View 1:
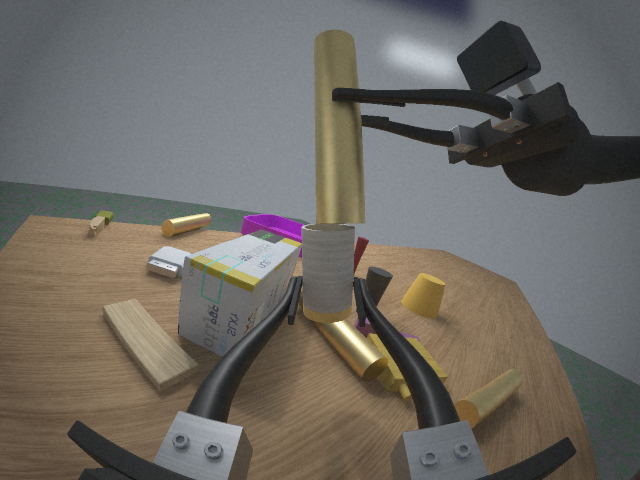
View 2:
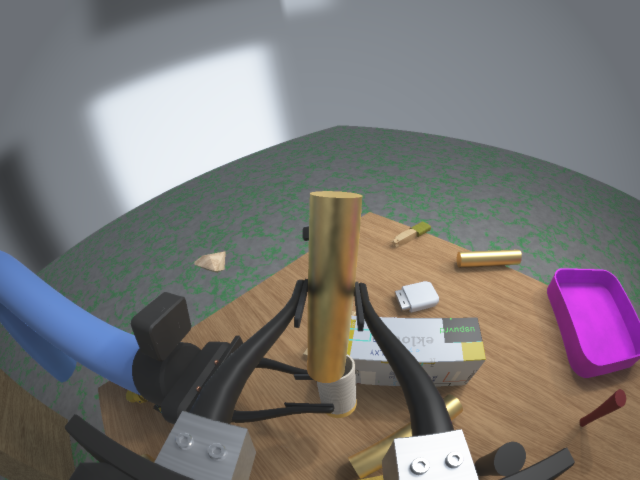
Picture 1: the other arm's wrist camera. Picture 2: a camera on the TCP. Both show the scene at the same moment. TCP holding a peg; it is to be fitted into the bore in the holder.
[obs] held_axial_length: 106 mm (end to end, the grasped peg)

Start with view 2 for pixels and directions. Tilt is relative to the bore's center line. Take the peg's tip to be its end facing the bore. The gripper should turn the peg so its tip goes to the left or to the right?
So the tip goes to the right.
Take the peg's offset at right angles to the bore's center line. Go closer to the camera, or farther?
Farther.
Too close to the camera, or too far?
Too close.
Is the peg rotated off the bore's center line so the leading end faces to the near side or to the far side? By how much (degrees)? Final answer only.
1° to the far side
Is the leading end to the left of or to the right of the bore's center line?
left
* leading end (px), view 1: (340, 223)
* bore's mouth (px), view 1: (328, 226)
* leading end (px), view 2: (325, 369)
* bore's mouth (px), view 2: (334, 365)
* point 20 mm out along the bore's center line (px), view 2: (331, 343)
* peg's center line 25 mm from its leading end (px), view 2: (327, 340)
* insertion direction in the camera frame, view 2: [0.11, 0.95, 0.30]
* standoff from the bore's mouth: 2 mm
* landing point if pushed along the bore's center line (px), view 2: (326, 371)
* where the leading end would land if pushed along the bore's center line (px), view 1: (340, 228)
